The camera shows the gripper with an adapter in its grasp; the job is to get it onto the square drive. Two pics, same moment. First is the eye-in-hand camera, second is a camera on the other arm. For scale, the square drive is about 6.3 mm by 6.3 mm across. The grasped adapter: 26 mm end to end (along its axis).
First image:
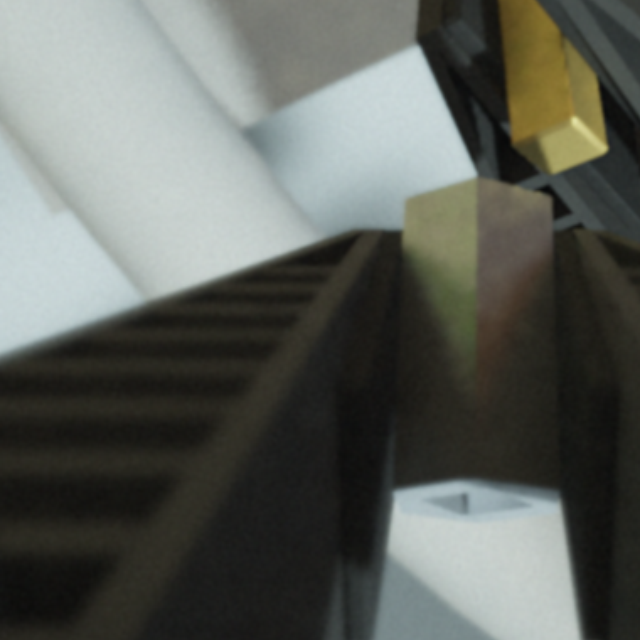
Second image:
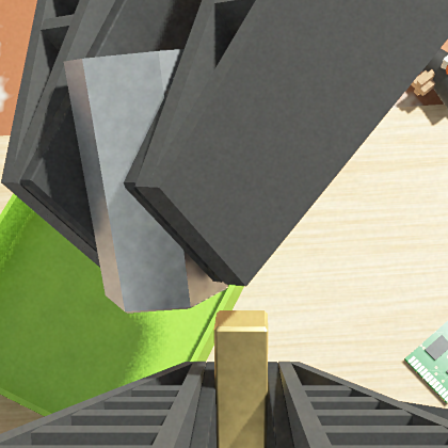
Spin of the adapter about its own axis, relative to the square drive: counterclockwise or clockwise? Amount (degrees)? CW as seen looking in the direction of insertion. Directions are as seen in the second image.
clockwise, 1.7°
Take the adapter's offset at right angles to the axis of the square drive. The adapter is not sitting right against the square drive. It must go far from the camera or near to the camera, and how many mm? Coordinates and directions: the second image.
Near to the camera, by 1 mm.
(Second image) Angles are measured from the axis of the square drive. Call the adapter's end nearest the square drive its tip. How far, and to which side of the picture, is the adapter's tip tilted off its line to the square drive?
4.9° to the right
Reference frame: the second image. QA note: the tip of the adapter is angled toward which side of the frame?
Right
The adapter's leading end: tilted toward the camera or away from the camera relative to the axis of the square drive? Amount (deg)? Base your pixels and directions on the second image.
toward, 0.8°
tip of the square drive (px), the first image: (560, 150)
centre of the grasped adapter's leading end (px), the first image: (478, 215)
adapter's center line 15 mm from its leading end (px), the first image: (478, 373)
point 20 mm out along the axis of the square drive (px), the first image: (588, 363)
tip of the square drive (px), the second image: (241, 318)
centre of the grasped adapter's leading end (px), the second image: (166, 293)
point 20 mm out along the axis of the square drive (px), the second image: (240, 144)
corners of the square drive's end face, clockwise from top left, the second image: (219, 310), (264, 310), (264, 326), (217, 326)
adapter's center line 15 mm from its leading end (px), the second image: (148, 162)
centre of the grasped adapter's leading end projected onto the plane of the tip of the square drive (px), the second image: (167, 318)
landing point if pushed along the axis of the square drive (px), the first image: (476, 185)
